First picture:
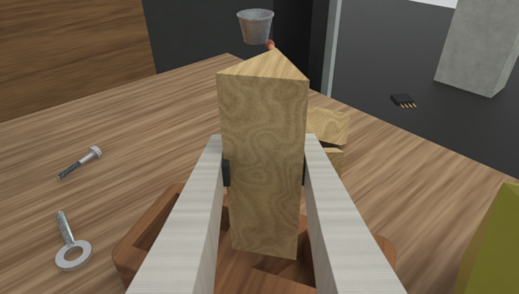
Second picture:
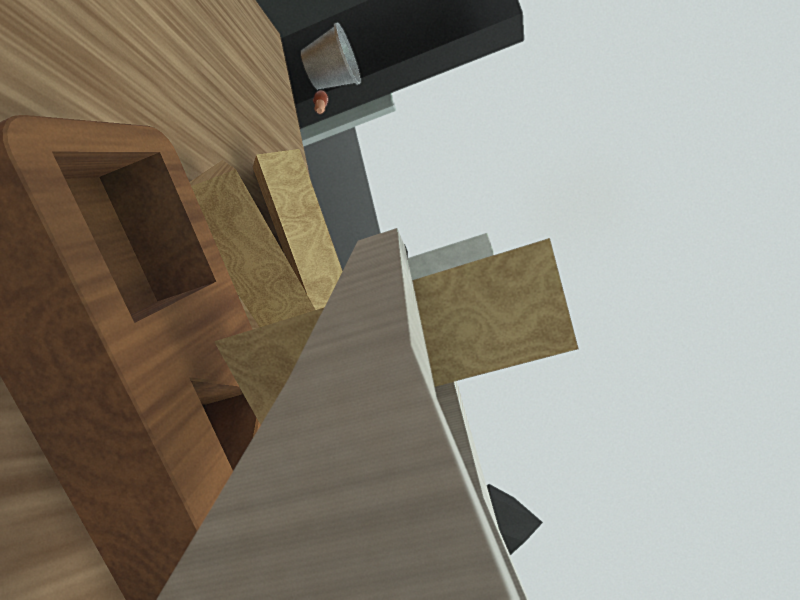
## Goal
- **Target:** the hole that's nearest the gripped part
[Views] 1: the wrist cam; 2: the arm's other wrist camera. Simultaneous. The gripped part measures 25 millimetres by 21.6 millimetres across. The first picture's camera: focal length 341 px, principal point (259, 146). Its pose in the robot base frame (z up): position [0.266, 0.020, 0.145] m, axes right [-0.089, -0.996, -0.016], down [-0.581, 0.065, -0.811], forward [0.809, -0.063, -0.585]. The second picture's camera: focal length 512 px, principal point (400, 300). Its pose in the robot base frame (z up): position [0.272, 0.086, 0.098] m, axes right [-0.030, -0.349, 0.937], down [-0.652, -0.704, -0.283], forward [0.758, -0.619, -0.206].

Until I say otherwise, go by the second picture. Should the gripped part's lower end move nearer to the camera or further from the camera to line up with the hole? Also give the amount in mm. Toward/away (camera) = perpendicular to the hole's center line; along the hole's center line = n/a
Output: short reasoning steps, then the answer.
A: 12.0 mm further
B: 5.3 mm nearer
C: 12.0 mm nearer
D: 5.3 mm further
The second picture: tip at (251, 371), hole at (235, 419)
The first picture: tip at (267, 239), hole at (294, 260)
Let g be the gap along the axis, d the offset away from the second picture's camera, and s the offset downward in the second picture
s ≈ -10.3 mm
In the second picture it looks 5.6 mm out along the axis: 0.85 g + 0.53 d + 0.02 s = 5.6
In the first picture it looks -11.5 mm across the axis (right is positive): 0.52 d + 0.85 s = -11.5
Solving: g = 10.1 mm, d = -5.3 mm
So: D
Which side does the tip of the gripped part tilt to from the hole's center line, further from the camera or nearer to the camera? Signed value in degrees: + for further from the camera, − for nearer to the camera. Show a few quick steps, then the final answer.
If it were straight, the gripped part would be seen about 60° from end-on
It's seen about 60° from end-on
Its tail end leans 60 - 60 = 0°
So: 0
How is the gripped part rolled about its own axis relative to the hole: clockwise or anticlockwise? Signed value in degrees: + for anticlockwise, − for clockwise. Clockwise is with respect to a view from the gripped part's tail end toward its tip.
8
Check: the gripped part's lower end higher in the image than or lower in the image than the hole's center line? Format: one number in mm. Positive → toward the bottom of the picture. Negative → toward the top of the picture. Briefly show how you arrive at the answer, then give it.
Tip at (251, 371), hole at (235, 419)
Gap along the axis ≈ 10.1 mm
Pushed straight in, it lands at (214, 381)
Its miss has a component of 42.2 px toward the top of the picture
Scale that way ≈ 4.09 px/mm
Offset = 42.2 / 4.09 = 10.3 mm
So: -10.3
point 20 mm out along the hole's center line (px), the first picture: (297, 227)
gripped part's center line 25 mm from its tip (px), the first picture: (267, 193)
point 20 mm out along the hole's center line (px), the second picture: (307, 400)
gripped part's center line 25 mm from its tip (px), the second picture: (347, 343)
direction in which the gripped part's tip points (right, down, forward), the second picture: [-0.94, 0.28, 0.21]
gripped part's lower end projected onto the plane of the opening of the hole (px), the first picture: (267, 255)
